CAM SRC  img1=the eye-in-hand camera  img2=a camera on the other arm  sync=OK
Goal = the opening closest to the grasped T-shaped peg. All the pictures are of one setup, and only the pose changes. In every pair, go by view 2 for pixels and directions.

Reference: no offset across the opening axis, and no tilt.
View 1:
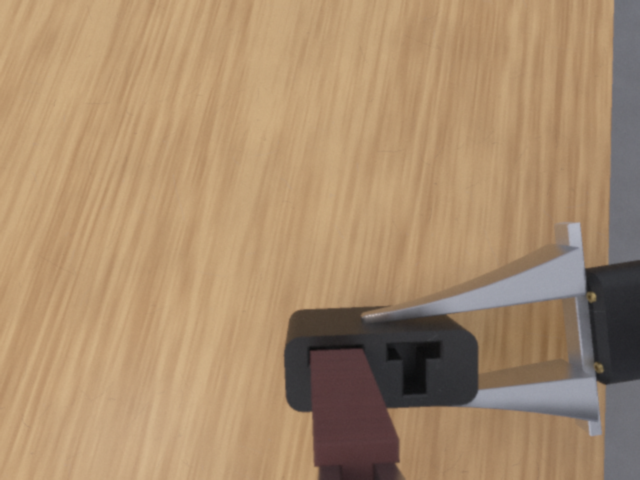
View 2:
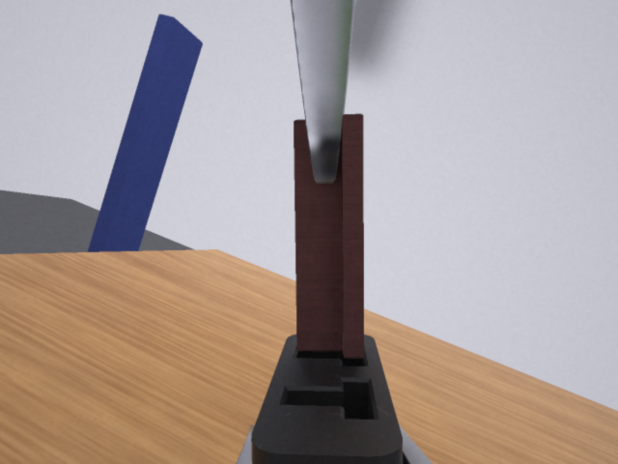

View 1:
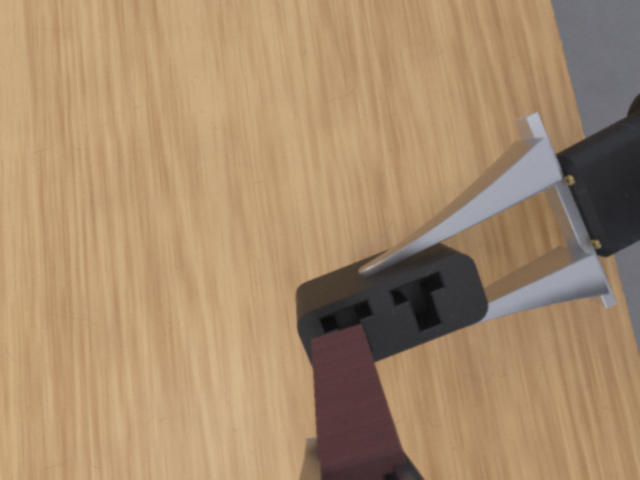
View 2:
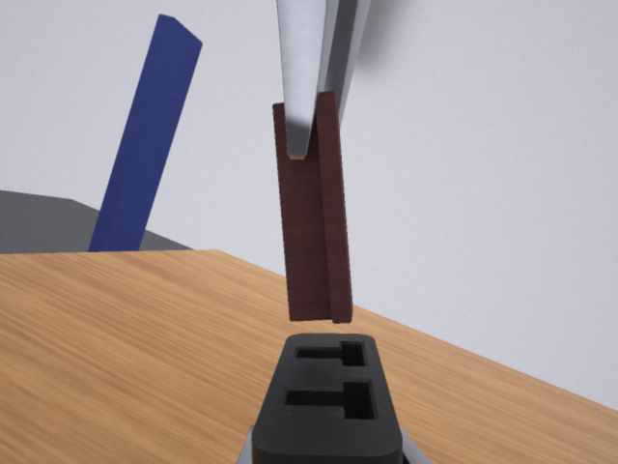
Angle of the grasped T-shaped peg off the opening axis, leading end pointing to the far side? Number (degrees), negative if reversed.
-3
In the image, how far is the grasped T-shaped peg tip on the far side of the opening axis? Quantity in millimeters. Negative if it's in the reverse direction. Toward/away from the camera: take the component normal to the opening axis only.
7
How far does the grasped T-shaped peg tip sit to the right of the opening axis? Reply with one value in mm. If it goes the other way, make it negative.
-3

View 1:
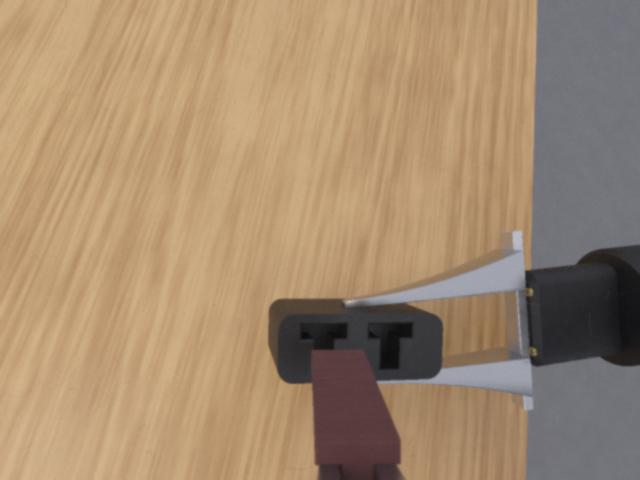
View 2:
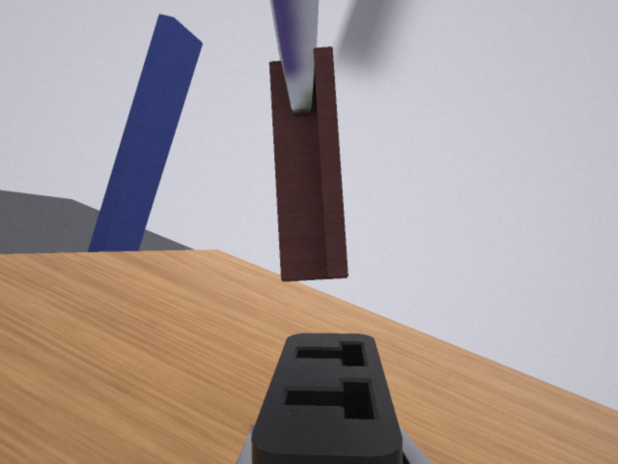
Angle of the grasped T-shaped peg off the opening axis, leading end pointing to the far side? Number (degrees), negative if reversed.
-10
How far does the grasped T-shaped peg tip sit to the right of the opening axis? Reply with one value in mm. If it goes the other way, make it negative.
-5
